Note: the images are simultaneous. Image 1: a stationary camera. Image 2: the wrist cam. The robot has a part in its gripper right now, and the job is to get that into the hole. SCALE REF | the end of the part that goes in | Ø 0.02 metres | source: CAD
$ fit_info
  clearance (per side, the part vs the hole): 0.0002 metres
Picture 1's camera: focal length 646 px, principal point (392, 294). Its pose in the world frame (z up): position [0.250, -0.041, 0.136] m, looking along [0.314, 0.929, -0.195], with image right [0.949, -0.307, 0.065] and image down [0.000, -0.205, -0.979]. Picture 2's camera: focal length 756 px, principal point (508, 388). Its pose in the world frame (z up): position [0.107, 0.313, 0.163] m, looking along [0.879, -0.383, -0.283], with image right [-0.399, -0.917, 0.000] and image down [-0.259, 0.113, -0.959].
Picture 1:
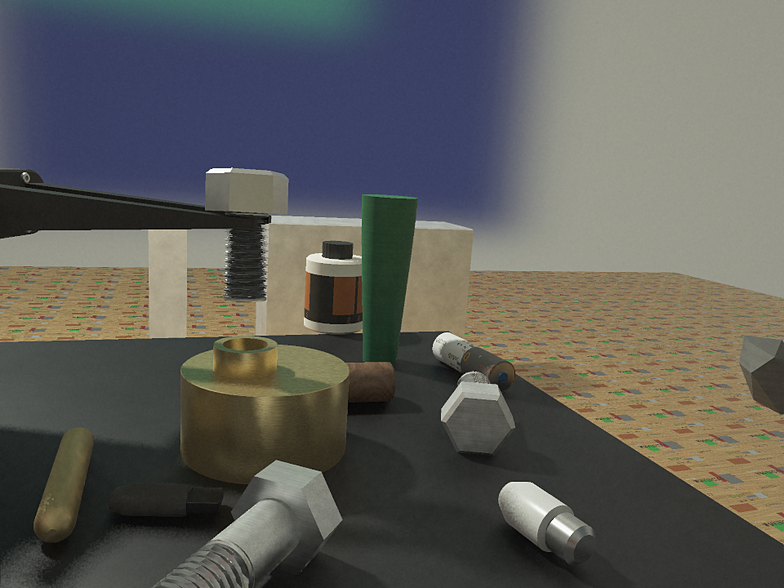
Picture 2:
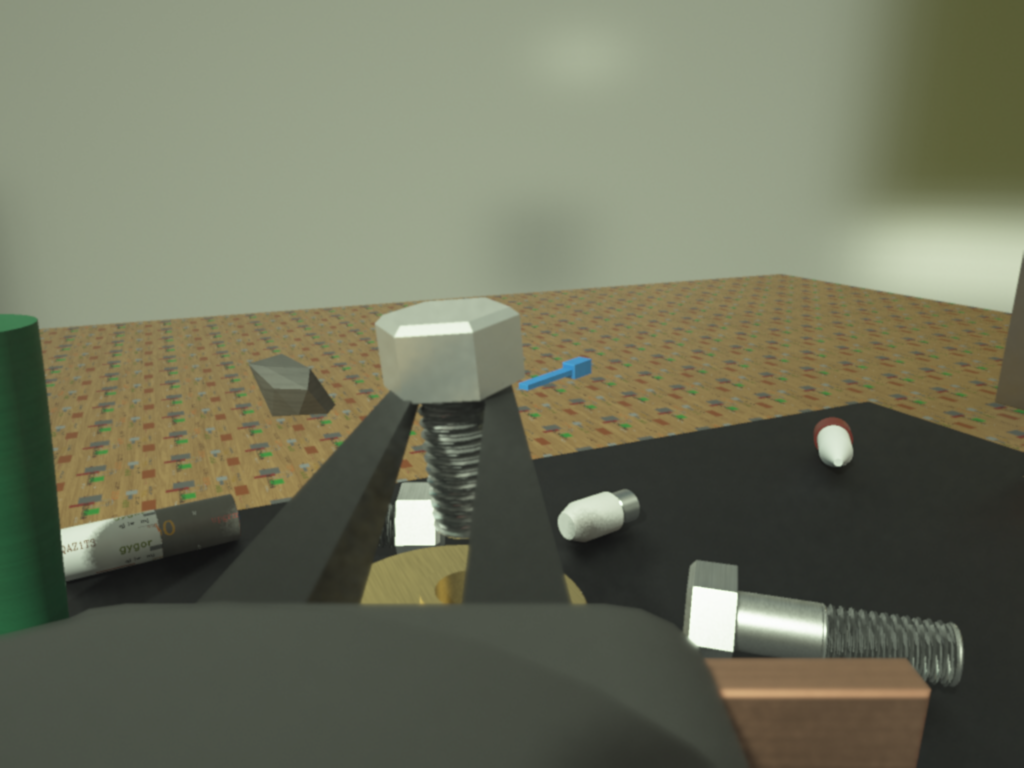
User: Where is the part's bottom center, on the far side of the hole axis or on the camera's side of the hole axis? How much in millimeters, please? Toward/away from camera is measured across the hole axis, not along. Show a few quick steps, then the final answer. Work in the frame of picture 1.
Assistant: Picture 1: bottom at (245, 299), hole at (245, 344)
Picture 2: bottom at (470, 521), hole at (471, 588)
Let g be the gap along the axis, d the offset away from picture 1's camera, and s the offset to the right in picture 1
s ≈ -0.7 mm
In picture 1 it looks 19.9 mm out along the axis: 0.96 g + 0.28 d = 19.9
In picture 2 it looks -0.1 mm across the axis (right is positive): -0.97 d - 0.25 s = -0.1
Solving: g = 20.6 mm, d = 0.3 mm
Final answer: 0.3 mm to the far side

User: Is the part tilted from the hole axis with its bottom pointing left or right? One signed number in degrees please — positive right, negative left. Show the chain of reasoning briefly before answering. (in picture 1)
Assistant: Bottom at (245, 299)
50 mm back along its center line: (247, 188)
If it were straight, that would be at (247, 188)
The difference has a component of 0.3 px right
At about 2.33 px/mm, that's 0.3 / 2.33 = 0.1 mm
Its tail end leans asin(0.1 / 50) = 0° that way
Final answer: 0

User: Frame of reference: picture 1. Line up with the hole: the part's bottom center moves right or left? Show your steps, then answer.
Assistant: Bottom at (245, 299), hole at (245, 344)
Gap along the axis ≈ 20.6 mm
Pushed straight in, it lands at (244, 343)
Its miss has a component of 1.6 px left
Scale that way ≈ 2.24 px/mm
Offset = 1.6 / 2.24 = 0.7 mm
Final answer: right

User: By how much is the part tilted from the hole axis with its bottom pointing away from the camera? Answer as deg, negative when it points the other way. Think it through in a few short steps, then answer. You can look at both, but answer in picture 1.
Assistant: If it were straight, the part would be seen about 78° from end-on
It's seen about 83° from end-on
Its tail end leans 83 - 78 = 5° away from the camera, so its bottom points towards the camera
Final answer: -5
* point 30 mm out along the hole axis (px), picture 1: (247, 279)
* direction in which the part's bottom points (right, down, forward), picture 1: [-0.05, 0.99, 0.10]
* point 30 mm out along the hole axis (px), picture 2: (470, 488)
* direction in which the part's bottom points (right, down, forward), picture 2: [0.09, 0.95, 0.31]
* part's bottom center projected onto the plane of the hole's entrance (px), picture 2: (471, 590)

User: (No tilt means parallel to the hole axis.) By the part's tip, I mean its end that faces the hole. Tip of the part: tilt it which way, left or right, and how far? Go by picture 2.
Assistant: 5° to the left

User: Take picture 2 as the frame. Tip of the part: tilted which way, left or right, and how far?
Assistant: 5° to the right
